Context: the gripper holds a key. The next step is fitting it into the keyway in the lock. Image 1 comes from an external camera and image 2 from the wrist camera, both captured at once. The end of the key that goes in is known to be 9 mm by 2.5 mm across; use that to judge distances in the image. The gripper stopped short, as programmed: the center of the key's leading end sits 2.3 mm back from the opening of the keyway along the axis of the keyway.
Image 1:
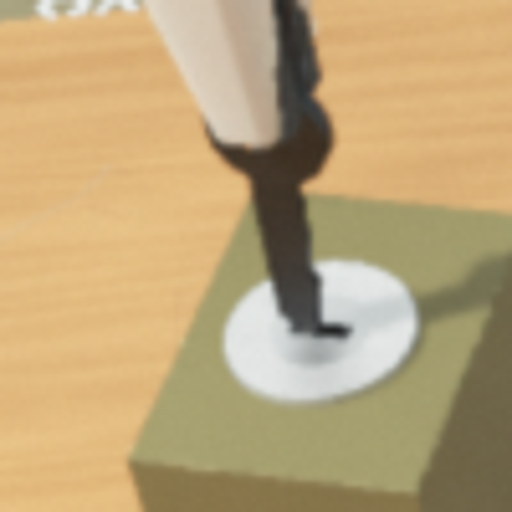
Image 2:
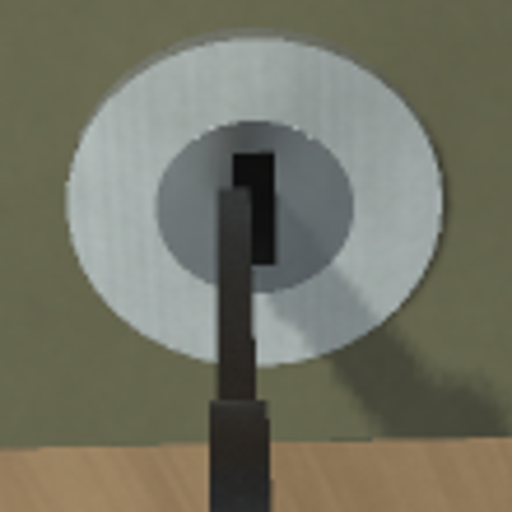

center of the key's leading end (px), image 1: (311, 326)
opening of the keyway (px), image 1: (320, 329)
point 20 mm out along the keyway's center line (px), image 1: (295, 232)
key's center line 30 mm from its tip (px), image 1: (279, 177)
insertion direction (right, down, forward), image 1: [0.08, 0.69, 0.72]
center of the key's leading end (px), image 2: (232, 220)
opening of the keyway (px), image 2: (254, 209)
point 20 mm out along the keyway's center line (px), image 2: (256, 354)
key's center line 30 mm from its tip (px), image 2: (237, 465)
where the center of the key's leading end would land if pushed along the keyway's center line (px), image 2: (232, 205)
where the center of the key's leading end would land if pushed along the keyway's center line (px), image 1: (314, 337)

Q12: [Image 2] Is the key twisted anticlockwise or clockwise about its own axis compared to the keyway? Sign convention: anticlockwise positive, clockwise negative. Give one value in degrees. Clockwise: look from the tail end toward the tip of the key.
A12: -1.6

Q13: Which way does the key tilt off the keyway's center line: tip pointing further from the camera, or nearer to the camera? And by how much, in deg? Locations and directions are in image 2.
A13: nearer, 1.4 degrees

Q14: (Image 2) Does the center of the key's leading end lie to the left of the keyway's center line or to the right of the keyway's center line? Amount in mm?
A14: left, 1.7 mm
